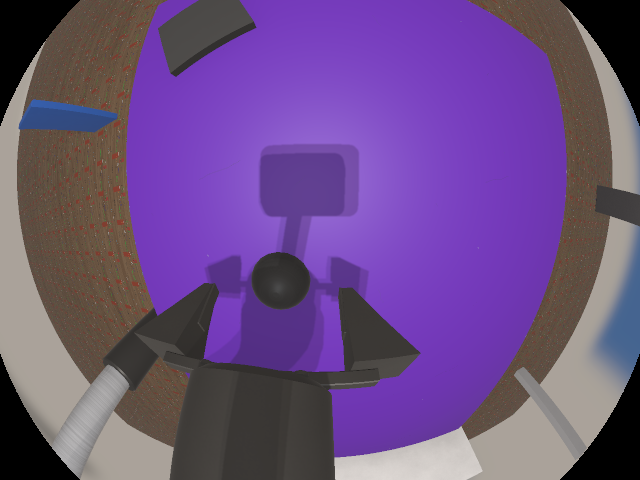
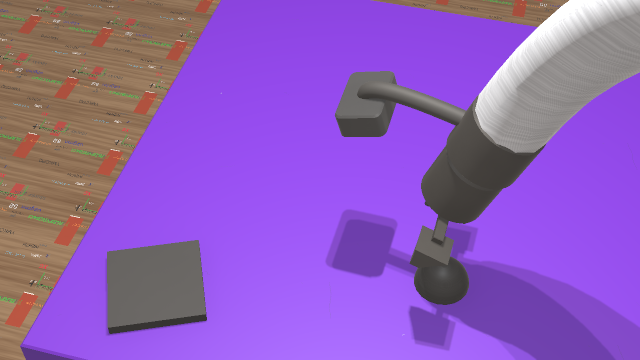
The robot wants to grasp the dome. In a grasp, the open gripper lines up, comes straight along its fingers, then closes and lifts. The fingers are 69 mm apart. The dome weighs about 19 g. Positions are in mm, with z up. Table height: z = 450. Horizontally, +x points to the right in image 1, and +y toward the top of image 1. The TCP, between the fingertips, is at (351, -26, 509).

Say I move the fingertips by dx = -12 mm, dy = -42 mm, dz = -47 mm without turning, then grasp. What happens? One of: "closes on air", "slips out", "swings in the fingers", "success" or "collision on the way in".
slips out

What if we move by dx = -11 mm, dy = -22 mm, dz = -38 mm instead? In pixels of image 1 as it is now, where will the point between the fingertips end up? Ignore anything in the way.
(272, 291)

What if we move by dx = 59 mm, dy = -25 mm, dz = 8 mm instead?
(380, 332)

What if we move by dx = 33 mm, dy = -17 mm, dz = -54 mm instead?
(328, 276)

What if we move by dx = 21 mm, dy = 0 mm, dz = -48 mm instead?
(314, 259)

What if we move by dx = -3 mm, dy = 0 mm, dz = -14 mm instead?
(274, 279)

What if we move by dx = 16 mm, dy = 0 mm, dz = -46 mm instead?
(307, 260)

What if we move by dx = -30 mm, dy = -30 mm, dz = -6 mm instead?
(236, 324)

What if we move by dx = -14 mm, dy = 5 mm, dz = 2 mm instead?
(247, 283)
